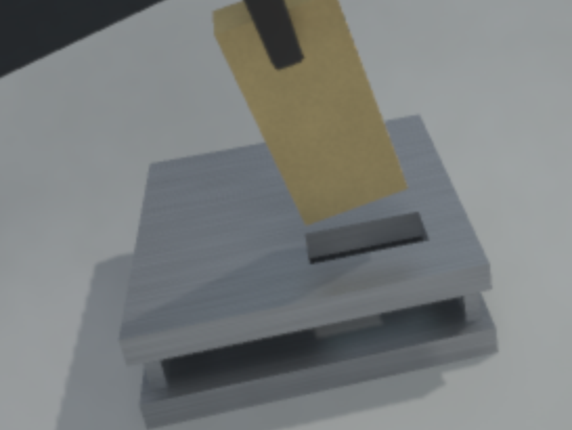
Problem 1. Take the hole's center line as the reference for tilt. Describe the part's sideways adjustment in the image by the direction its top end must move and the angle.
Right, 11°

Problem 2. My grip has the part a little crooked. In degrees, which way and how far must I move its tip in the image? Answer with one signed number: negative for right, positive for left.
11°

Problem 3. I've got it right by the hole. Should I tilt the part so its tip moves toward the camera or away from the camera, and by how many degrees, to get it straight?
Tip toward the camera, 10°

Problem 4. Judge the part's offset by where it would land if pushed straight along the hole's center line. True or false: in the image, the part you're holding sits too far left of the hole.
True
